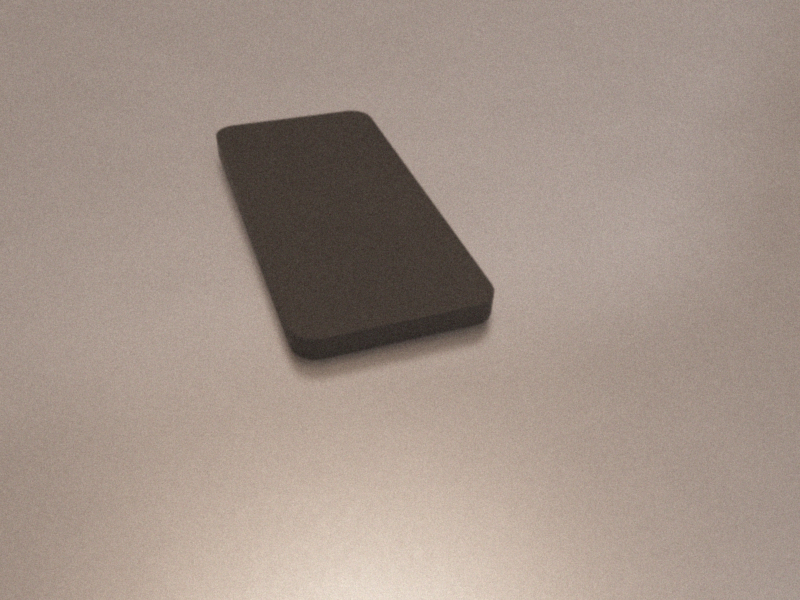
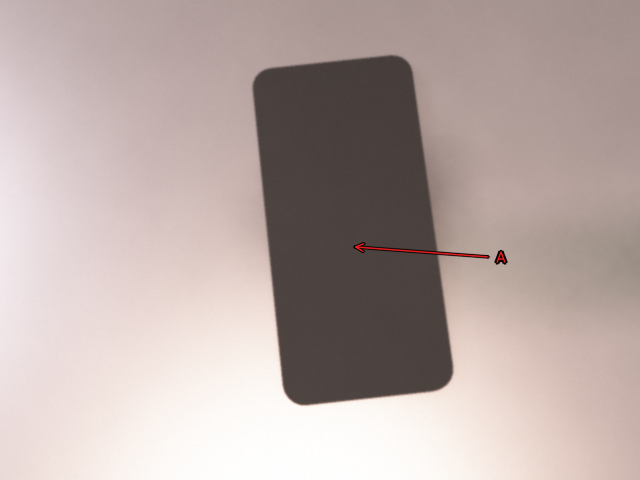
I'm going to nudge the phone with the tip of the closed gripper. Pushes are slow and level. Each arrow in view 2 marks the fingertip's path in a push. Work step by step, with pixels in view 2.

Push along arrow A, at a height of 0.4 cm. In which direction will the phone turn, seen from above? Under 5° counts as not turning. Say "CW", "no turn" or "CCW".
Center of mass: (349, 225)
Path: (487, 256) to (355, 246)
Looking along the push, its line passes 0.9 cm left of the center of mass.
Pushing on the left turns it clockwise.
Answer: CW
